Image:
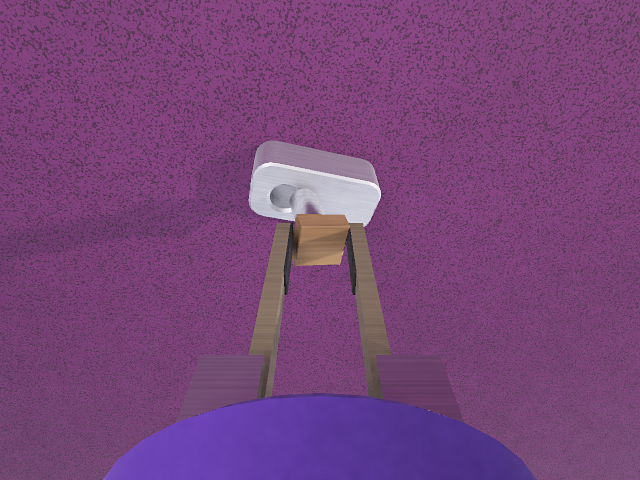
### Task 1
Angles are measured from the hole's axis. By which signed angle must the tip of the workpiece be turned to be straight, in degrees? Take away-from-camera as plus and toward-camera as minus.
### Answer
-4.6°
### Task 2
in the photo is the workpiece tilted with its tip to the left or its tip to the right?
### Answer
left
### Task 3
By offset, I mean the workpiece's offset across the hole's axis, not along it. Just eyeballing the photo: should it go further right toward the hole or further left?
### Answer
It should go further left.
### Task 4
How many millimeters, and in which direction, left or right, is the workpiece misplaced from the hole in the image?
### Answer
9.2 mm, right
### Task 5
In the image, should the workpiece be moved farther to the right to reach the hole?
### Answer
No
